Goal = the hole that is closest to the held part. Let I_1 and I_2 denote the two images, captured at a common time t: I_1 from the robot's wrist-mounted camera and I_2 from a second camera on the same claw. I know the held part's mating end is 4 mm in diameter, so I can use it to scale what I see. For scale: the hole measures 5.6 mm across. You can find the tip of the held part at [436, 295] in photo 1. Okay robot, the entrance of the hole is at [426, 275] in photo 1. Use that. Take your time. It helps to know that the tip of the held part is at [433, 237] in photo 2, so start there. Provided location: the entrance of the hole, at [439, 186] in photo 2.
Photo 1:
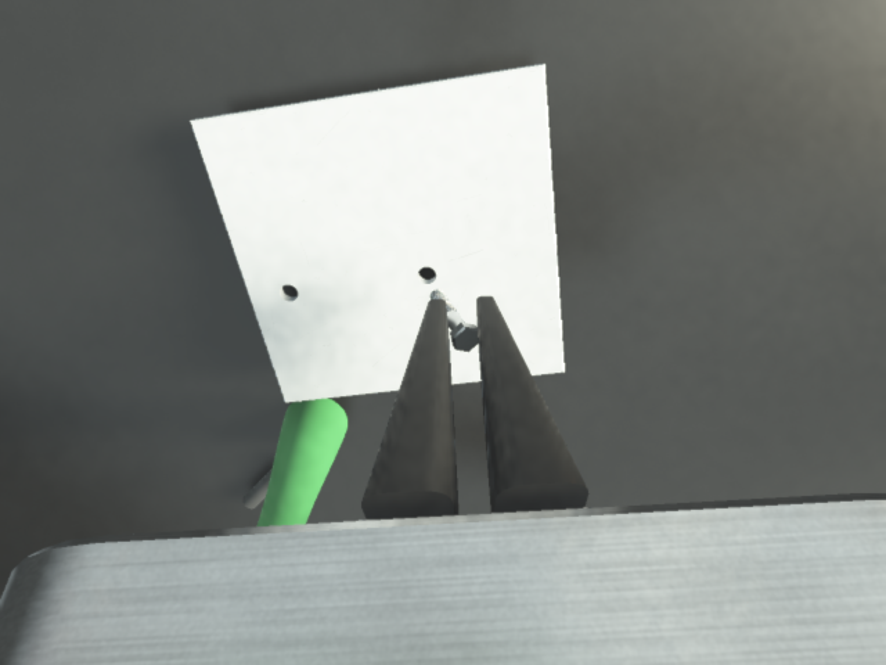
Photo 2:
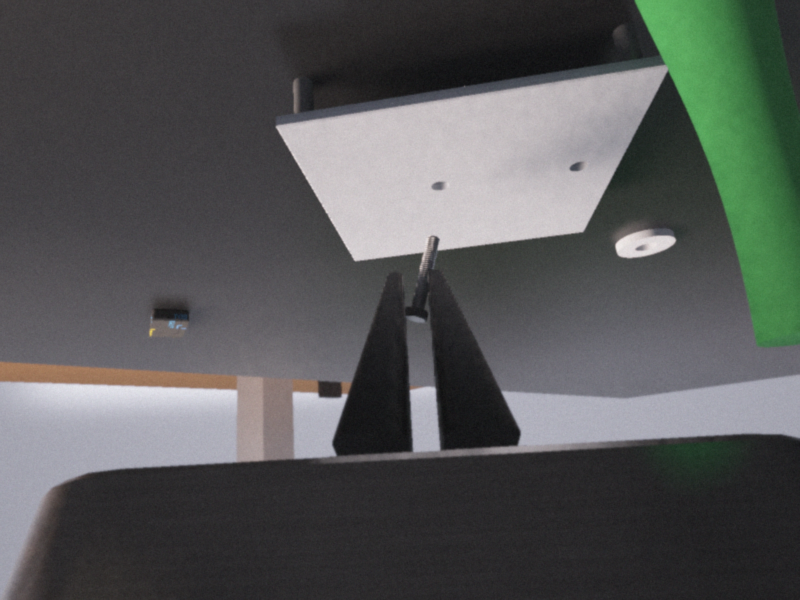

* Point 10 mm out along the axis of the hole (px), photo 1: [425, 290]
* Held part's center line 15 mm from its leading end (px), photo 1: [453, 319]
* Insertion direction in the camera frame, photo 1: [0.03, -0.49, 0.87]
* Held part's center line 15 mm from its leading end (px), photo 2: [423, 284]
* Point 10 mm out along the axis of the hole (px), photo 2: [443, 215]
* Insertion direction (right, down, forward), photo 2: [-0.08, -0.95, 0.30]
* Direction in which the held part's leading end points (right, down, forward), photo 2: [0.23, -0.93, 0.28]
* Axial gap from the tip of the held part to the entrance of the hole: 16 mm
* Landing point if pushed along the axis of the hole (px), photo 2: [428, 189]
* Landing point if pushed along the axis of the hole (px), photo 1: [438, 270]
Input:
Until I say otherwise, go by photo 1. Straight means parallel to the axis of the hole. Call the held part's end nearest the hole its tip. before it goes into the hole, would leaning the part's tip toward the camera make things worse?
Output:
no
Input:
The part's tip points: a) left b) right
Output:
a
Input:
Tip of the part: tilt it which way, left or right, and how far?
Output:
17.6° to the right
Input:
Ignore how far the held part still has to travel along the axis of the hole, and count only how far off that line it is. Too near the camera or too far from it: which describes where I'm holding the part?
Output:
Too near the camera.
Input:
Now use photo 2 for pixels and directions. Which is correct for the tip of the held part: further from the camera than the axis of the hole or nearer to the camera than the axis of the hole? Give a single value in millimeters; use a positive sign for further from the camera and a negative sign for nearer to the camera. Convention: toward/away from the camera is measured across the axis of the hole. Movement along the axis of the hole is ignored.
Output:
1
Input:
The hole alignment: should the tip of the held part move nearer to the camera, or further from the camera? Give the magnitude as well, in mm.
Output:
Nearer, 1 mm
